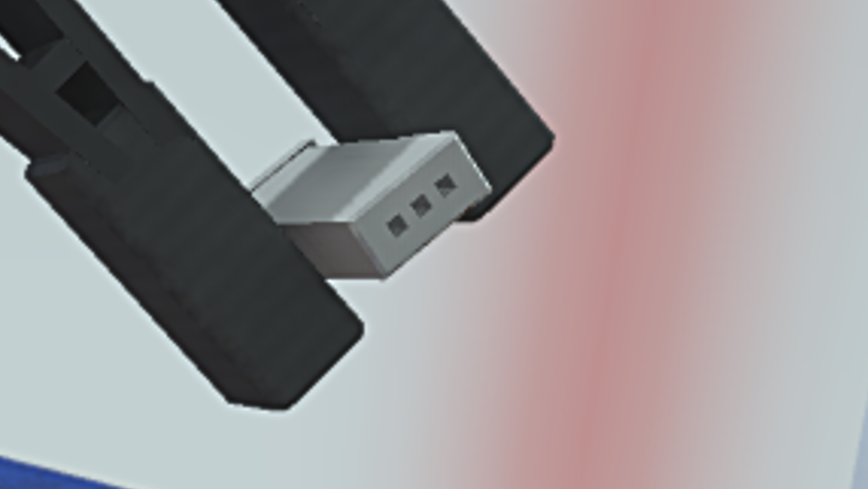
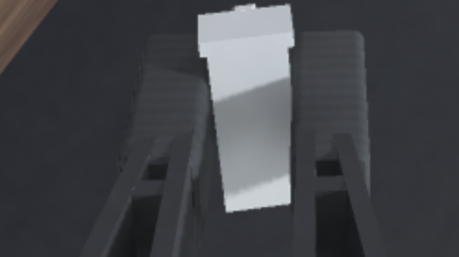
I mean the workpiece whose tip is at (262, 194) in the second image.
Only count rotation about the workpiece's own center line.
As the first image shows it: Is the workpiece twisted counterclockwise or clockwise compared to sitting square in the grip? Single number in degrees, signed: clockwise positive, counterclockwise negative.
6
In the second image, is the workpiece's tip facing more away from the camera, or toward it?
Away
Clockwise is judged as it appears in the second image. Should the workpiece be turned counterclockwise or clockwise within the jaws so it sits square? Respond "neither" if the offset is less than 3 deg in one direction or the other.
Clockwise
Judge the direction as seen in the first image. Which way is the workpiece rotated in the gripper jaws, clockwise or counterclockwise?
Clockwise
